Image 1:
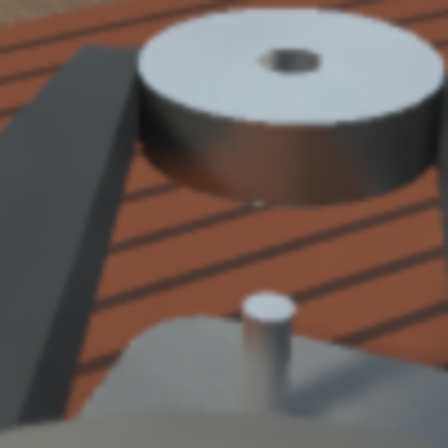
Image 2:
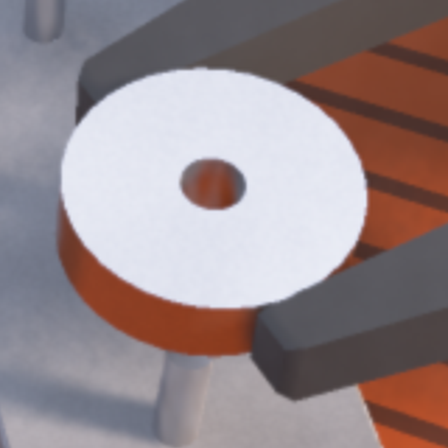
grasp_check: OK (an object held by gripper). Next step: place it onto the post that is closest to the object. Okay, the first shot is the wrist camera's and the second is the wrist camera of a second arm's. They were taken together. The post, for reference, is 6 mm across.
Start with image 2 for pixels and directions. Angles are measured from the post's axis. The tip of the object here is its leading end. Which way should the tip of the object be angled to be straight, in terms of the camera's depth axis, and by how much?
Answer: Toward the camera, 3°

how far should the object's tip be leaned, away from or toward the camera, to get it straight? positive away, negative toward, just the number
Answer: -3°

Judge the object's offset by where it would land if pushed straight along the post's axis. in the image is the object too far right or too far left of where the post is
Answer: too far left
